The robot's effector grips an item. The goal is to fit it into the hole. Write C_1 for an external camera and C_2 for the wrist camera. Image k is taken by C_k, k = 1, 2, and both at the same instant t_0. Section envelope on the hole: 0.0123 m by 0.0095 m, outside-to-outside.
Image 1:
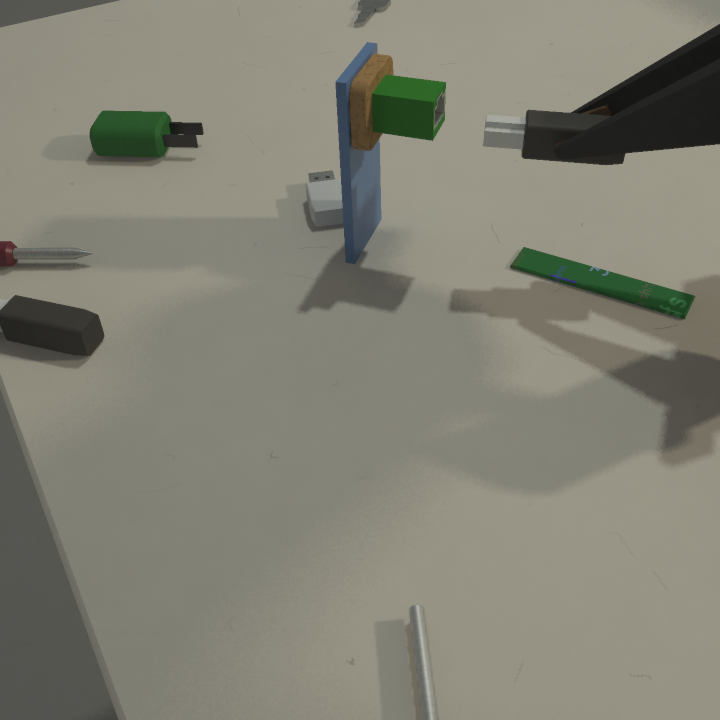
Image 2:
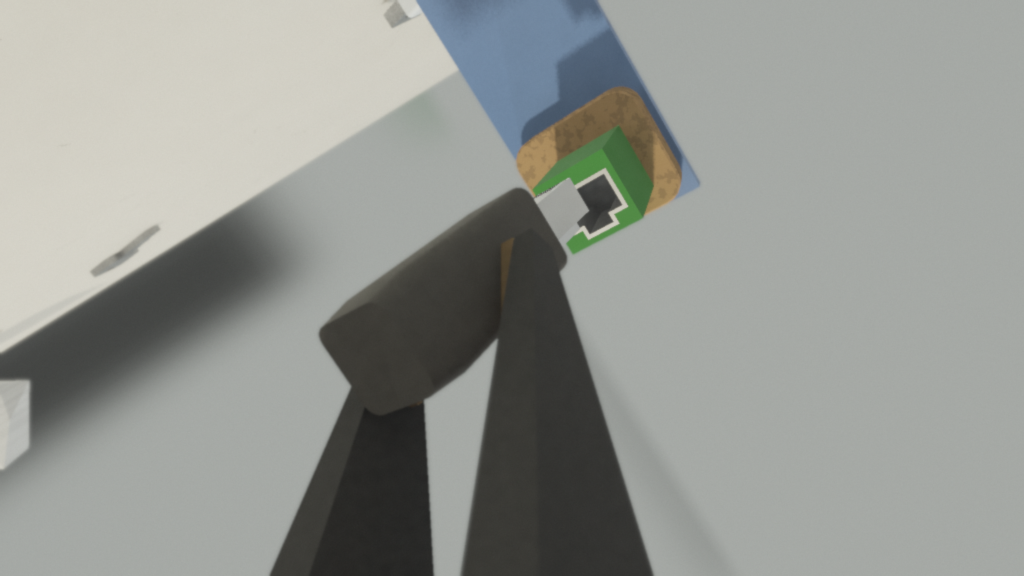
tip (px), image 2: (554, 207)
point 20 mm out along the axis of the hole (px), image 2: (567, 236)
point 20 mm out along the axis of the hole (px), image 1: (490, 118)

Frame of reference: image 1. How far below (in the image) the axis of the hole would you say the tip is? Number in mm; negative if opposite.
4.8

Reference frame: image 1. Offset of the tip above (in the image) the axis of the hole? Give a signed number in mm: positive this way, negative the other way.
-4.8
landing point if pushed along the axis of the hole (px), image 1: (438, 124)

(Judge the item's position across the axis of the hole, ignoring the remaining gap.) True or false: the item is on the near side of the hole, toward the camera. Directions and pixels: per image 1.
False

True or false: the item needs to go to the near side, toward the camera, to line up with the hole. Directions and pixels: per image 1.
True
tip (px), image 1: (484, 130)
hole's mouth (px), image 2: (586, 203)
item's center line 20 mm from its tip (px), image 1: (537, 135)
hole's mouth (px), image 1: (439, 111)
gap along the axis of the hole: 18.1 mm

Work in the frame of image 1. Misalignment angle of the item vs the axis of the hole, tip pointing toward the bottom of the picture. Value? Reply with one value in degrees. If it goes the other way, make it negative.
3.5

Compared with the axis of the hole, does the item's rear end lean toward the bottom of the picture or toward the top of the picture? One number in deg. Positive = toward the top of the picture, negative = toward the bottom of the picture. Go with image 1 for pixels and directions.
3.5

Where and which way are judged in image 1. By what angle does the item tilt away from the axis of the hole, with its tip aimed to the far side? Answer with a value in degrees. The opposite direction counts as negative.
-11.5

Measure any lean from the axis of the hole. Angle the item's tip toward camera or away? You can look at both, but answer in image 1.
away
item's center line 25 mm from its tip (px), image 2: (486, 265)
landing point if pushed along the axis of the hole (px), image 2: (573, 180)
